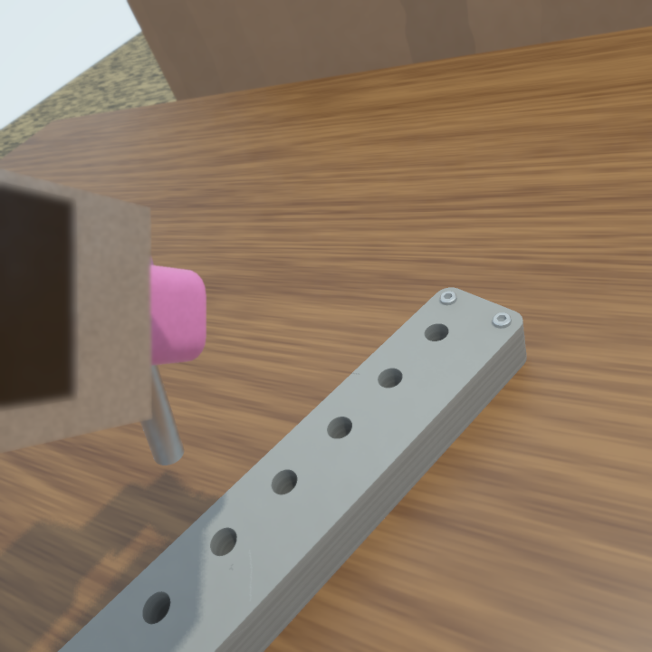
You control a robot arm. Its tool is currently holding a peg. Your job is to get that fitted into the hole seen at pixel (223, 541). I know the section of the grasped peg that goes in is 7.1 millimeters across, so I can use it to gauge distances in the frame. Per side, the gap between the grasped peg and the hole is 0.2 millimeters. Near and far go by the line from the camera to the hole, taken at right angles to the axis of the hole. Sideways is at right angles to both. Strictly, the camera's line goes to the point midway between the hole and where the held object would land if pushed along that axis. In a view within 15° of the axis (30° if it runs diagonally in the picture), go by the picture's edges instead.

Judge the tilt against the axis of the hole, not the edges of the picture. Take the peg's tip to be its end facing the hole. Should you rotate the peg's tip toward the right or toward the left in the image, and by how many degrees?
Toward the right, 15°

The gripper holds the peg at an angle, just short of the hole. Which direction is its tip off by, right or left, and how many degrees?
Left, 15 degrees

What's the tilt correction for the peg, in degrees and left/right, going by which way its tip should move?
15° right

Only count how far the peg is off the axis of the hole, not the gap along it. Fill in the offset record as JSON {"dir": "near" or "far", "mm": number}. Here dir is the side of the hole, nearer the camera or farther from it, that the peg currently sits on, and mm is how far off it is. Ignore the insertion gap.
{"dir": "far", "mm": 8.4}
